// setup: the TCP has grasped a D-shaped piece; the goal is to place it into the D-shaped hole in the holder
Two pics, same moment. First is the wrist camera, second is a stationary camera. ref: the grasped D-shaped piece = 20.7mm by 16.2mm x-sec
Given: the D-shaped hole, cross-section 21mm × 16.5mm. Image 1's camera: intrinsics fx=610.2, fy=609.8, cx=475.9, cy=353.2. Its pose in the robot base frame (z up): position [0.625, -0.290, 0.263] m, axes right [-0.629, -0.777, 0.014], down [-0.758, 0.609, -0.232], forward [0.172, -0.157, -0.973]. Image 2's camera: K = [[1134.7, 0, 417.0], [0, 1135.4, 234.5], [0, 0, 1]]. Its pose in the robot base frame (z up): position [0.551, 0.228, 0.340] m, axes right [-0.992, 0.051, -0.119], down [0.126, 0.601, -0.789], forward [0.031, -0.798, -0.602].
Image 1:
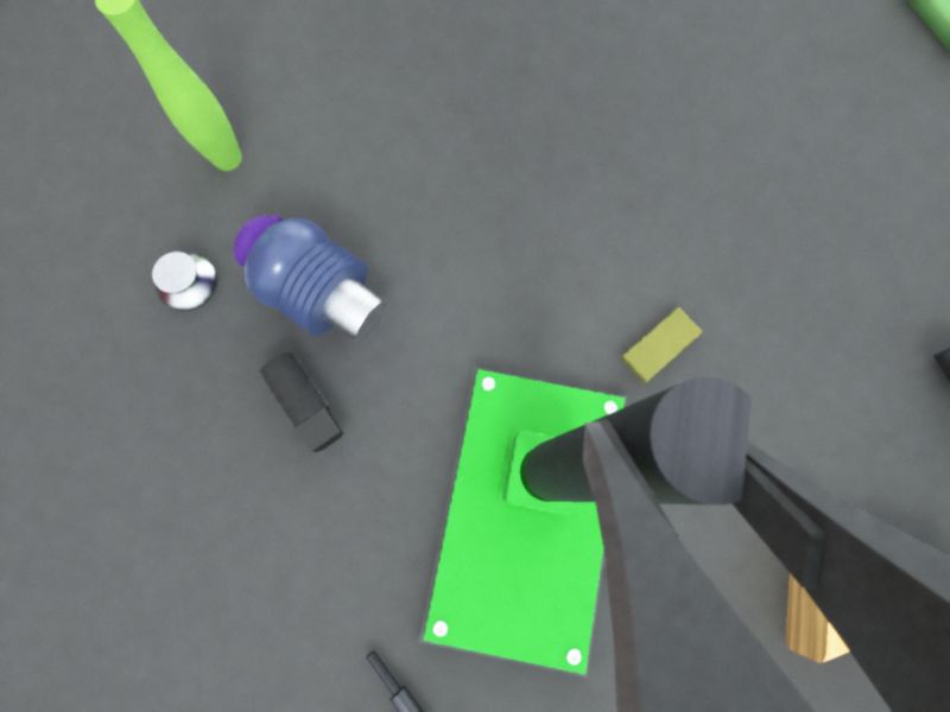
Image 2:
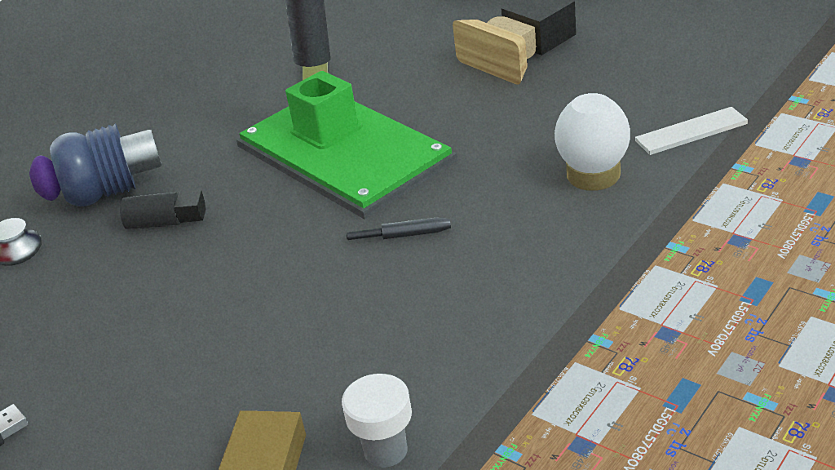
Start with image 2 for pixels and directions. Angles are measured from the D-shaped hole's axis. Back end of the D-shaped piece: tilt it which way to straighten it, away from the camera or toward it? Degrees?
Toward the camera, 4°
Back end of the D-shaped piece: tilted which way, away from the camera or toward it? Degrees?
Away from the camera, 4°
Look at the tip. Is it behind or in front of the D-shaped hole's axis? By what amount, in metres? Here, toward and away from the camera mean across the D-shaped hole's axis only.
0.0000 m
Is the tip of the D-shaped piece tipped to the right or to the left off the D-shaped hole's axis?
left
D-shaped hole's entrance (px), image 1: (548,472)
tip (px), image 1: (554,470)
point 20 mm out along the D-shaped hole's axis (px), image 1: (555,470)
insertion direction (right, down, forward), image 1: [-0.01, 0.23, 0.97]
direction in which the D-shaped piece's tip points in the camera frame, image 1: [-0.10, 0.23, 0.97]
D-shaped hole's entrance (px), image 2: (318,87)
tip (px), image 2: (312,58)
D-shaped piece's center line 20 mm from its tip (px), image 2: (308,23)
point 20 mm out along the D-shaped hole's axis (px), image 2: (311,54)
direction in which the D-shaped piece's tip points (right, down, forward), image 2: [0.07, 0.84, 0.55]
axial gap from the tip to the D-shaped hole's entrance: 0.0176 m
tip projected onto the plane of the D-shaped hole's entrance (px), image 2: (318,87)
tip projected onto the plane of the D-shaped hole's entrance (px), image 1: (548,472)
